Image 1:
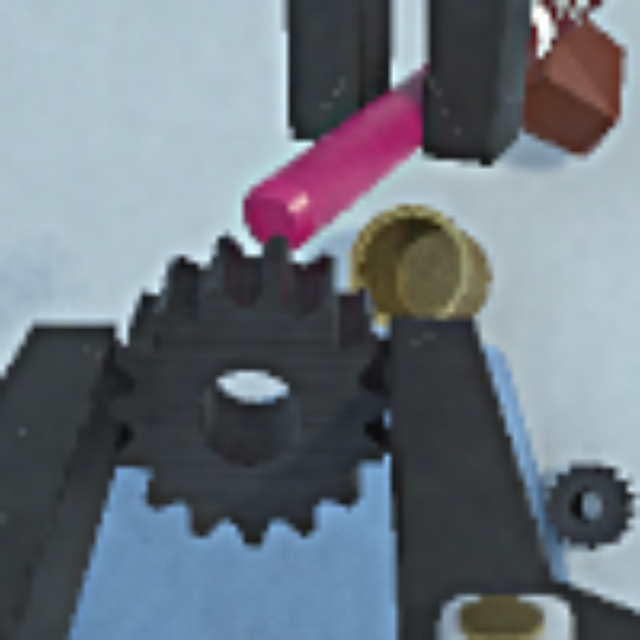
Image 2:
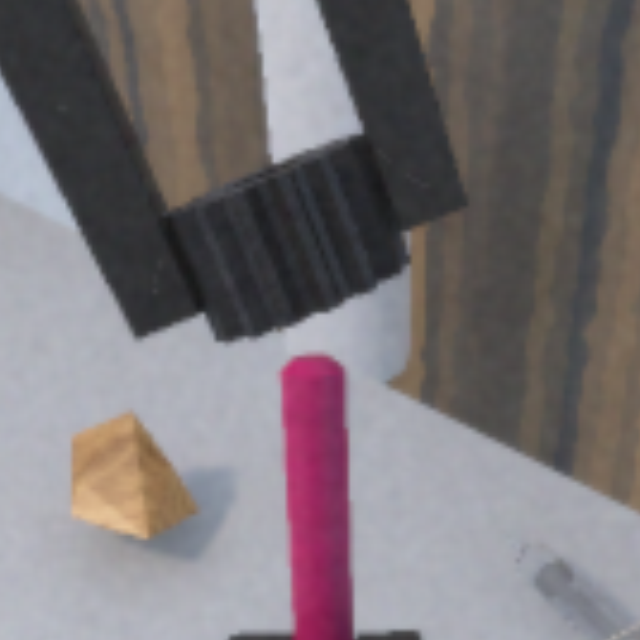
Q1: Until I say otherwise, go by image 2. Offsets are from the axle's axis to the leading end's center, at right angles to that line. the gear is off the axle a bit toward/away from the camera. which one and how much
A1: away, 10.5 mm

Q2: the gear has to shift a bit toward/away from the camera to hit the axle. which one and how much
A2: toward, 10.5 mm

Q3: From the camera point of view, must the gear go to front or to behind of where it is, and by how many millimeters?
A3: To front, 10.5 mm

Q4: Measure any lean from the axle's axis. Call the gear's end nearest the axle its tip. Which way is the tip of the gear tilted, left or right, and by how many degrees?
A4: Right, 20 degrees

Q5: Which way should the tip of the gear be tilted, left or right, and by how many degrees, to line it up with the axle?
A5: Left, 20 degrees

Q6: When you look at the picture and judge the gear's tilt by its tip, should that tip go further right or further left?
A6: The tip should go further left.
